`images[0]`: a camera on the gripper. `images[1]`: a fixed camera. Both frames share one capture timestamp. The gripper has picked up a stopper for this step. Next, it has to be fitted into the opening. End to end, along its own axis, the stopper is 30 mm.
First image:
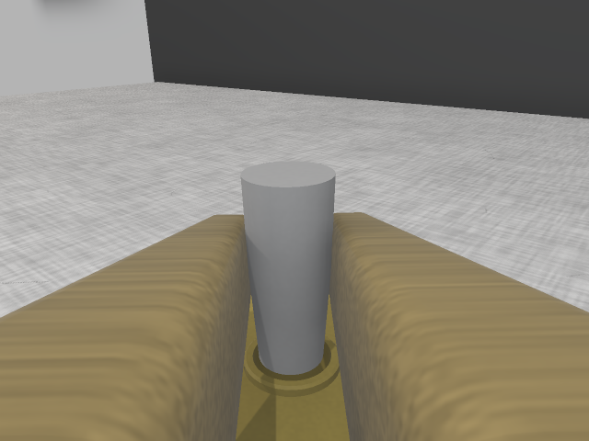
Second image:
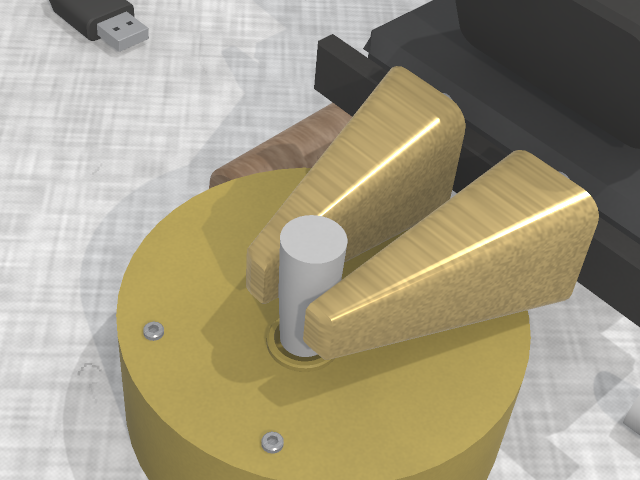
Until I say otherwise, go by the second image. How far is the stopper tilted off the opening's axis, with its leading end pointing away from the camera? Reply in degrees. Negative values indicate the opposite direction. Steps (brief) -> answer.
If it were straight, the stopper would be seen about 39° from end-on
It's seen about 39° from end-on
Its tail end leans 39 - 39 = 0°
Final answer: 0
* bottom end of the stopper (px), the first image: (291, 353)
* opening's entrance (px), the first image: (292, 353)
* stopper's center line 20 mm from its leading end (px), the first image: (289, 239)
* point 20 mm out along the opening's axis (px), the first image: (290, 240)
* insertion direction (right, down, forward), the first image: [0.01, 0.93, 0.37]
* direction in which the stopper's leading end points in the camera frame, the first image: [0.01, 0.93, 0.37]
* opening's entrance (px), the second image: (303, 337)
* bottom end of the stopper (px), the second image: (304, 337)
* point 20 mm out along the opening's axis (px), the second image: (309, 274)
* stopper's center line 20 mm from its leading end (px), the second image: (310, 274)
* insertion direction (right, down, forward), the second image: [-0.07, 0.70, 0.71]
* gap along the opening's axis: 0.2 mm
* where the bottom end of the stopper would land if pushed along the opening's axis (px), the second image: (304, 338)
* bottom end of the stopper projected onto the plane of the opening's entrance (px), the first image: (291, 353)
